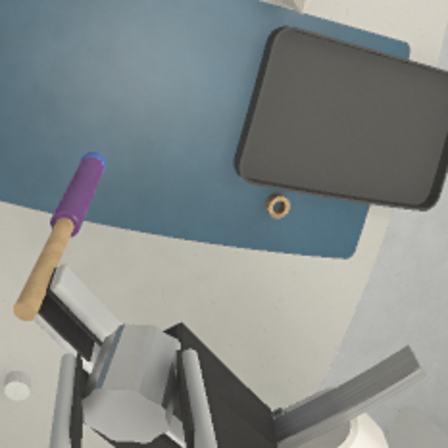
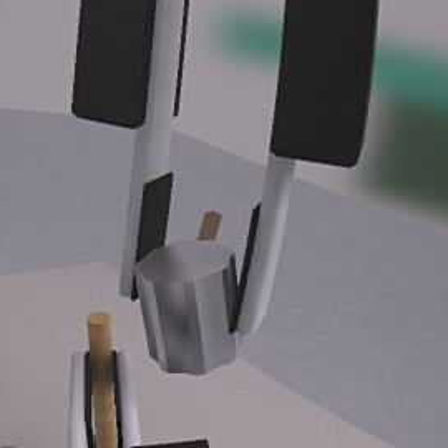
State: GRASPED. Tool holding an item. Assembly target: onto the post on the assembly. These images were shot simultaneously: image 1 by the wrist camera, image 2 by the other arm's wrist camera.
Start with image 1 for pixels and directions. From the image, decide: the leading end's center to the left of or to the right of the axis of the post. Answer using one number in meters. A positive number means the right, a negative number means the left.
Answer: 0.0275
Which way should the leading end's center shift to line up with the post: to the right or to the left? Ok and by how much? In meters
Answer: 0.0275 m left
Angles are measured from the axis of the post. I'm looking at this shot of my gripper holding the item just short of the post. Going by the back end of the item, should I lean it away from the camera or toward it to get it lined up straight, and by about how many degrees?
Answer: Toward the camera, 5°
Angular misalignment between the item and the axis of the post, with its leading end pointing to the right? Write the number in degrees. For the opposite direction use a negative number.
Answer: 5
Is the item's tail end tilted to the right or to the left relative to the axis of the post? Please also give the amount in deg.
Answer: 5° left
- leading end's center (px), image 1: (143, 351)
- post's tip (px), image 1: (24, 312)
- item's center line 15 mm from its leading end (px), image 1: (128, 399)
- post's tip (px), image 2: (98, 317)
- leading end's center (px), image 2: (196, 348)
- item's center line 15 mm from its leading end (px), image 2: (187, 283)
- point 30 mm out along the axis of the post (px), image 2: (92, 196)
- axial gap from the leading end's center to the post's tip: 0.0036 m
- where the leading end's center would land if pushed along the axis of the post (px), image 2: (195, 363)
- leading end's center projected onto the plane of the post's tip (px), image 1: (144, 341)
